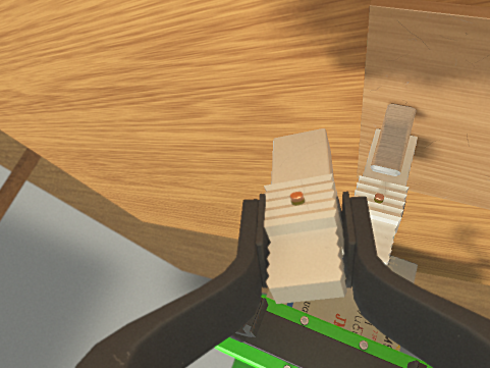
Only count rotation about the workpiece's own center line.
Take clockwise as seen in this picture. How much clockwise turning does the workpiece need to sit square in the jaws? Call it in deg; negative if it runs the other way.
11.2
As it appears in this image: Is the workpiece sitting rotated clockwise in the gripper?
No
